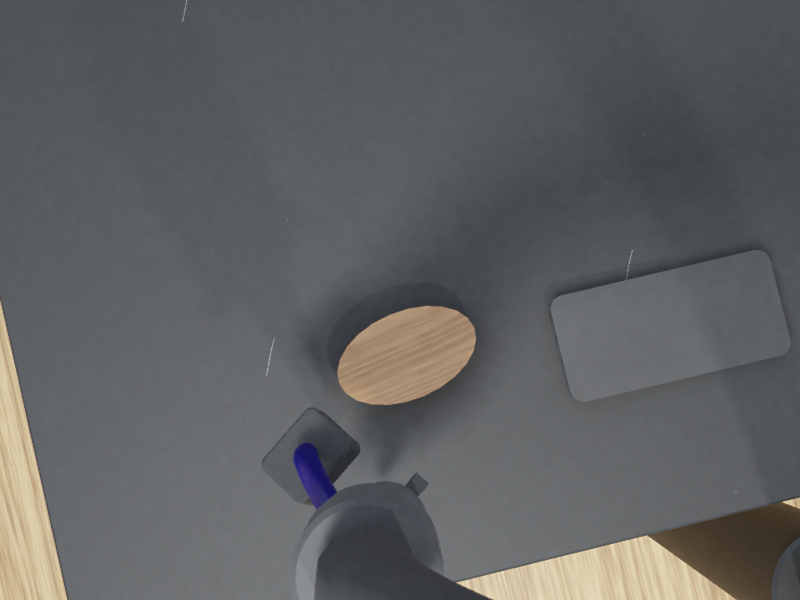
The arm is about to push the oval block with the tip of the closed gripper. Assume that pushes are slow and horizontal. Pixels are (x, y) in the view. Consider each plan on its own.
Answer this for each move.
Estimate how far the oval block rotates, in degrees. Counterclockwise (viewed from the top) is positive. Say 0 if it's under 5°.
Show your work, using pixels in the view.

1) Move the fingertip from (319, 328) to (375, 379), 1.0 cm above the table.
Center of mass: (406, 355)
Looking along the push, its line passes 2.8 cm right of the center of mass.
Pushing on the right turns it counterclockwise.
Answer: 22

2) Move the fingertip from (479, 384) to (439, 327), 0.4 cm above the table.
Center of mass: (406, 355)
Looking along the push, its line passes 3.1 cm right of the center of mass.
Pushing on the right turns it counterclockwise.
Answer: 28
